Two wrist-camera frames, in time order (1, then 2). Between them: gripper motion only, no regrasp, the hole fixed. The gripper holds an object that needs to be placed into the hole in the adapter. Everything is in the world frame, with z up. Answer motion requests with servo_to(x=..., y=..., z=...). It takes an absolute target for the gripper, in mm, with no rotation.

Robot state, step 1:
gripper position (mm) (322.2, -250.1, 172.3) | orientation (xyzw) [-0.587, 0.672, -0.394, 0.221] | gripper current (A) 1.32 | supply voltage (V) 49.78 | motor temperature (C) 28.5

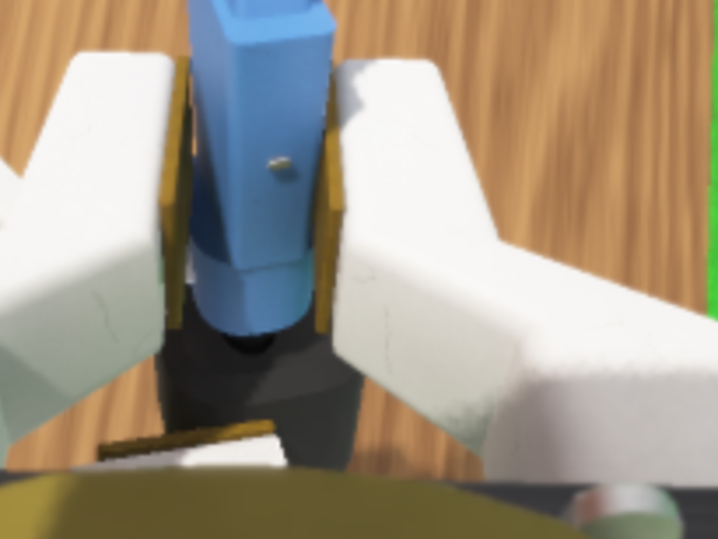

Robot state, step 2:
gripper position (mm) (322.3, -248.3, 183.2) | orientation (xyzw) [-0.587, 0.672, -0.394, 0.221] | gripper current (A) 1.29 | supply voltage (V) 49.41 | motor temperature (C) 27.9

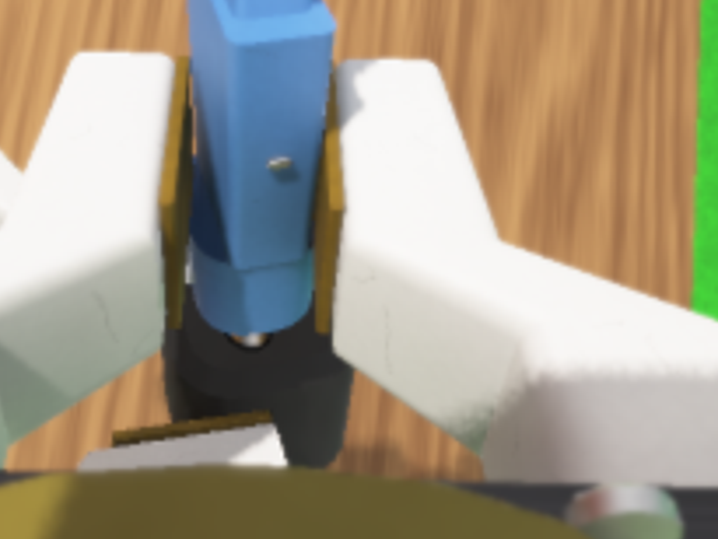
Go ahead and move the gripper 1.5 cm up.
servo_to(x=322.3, y=-248.3, z=198.2)
